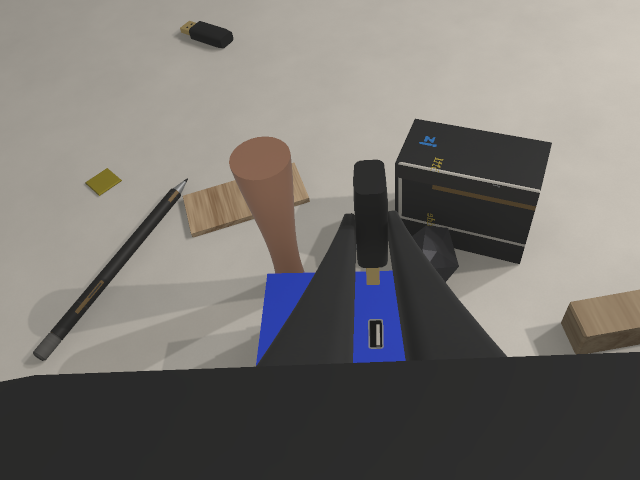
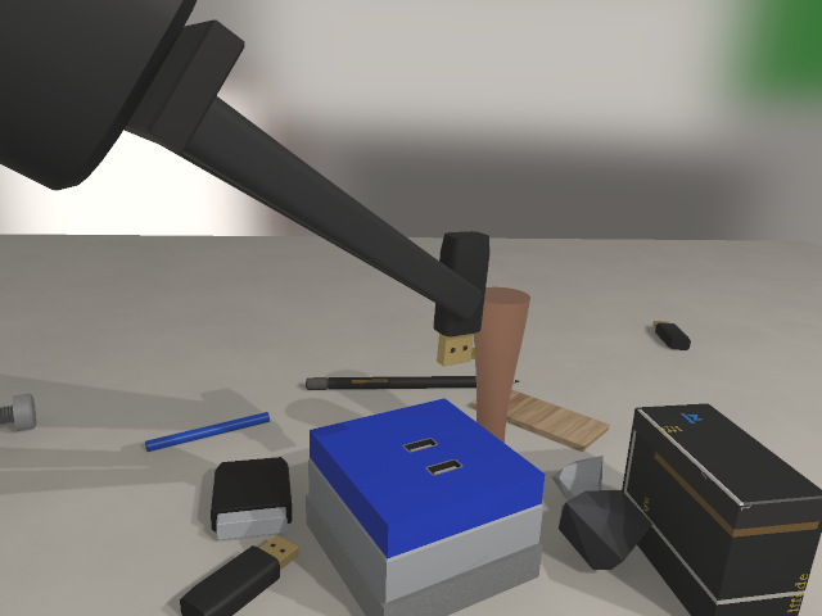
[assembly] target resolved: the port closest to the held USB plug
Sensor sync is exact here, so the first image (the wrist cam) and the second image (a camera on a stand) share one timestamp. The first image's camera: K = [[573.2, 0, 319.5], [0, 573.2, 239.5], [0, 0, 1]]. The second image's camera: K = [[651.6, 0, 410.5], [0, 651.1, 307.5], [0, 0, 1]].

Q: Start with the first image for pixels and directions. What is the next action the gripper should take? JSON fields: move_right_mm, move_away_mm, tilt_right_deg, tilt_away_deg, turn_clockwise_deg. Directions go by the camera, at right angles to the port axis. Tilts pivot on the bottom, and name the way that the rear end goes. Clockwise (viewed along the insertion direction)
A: {"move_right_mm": -0.2, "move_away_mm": -1.2, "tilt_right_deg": -1, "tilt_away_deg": -2, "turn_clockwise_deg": 2}
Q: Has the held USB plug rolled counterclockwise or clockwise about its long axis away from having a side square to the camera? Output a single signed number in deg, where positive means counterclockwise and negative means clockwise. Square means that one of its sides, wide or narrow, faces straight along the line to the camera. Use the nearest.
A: 1.3
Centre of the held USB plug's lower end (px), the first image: (372, 271)
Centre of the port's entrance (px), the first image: (375, 333)
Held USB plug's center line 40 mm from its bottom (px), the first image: (370, 191)
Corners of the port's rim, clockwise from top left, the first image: (369, 320), (381, 320), (382, 347), (369, 347)
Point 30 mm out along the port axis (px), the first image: (373, 294)
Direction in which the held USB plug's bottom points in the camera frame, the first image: [0.09, 0.64, 0.76]
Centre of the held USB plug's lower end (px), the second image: (453, 361)
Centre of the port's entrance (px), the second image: (444, 467)
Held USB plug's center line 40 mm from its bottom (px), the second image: (465, 252)
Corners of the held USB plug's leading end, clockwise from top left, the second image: (436, 362), (463, 357), (471, 361), (443, 366)
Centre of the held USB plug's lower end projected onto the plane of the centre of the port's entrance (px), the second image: (447, 466)
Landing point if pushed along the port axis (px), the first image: (376, 331)
